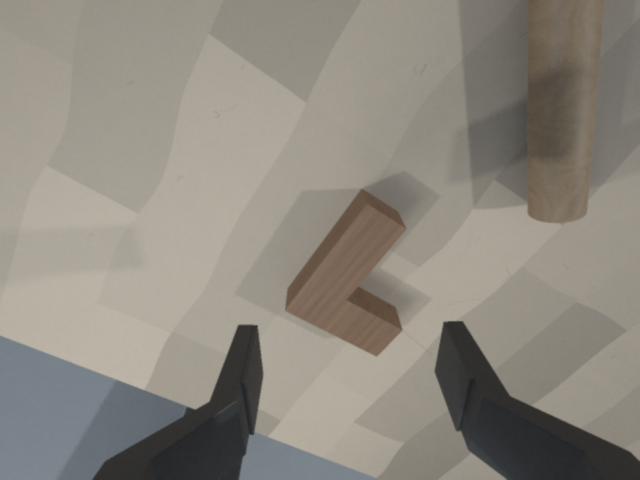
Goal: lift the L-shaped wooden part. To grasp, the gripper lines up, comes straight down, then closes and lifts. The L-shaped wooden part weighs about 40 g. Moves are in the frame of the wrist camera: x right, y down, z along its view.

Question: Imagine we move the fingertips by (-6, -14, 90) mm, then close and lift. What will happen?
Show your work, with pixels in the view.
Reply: Open fingertips: (275, 280) and (379, 278)
Their height above the table: 7 mm
Way in: clear.
The fingers overlap it by 16 mm from their tips.
Width at the pads: 46 mm
Once gripped, the pads press on it about 15° from head-on.
Weight: about 40 g
Center of mass: (348, 281), 12 mm horizontally from the middle of where it's gripped
The pads can hold that.
Answer: It's held firmly, and lifts cleanly.
